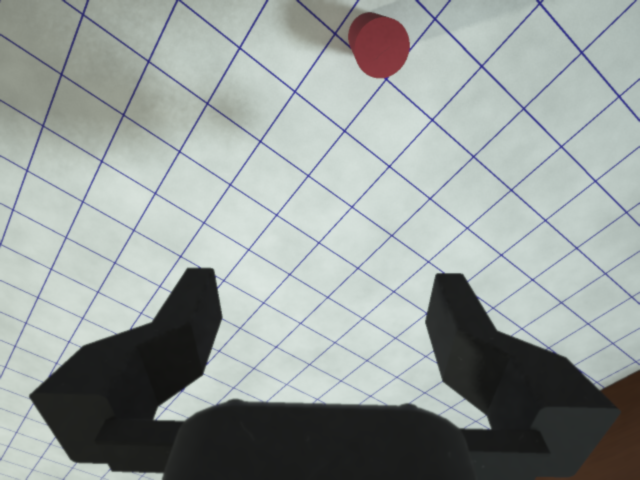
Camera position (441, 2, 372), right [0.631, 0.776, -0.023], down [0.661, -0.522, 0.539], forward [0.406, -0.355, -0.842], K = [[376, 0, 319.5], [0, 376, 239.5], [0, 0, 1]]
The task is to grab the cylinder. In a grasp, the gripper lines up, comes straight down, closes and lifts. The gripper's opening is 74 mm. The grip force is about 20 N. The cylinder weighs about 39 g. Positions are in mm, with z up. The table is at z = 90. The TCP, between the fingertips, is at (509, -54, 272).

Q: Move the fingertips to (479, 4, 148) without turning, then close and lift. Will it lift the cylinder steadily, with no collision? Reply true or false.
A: true

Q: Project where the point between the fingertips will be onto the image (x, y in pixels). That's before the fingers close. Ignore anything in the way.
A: (375, 61)

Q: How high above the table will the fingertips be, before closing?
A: 58 mm

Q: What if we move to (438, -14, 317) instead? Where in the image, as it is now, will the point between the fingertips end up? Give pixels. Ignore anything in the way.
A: (225, 66)

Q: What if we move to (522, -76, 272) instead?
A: (301, 345)
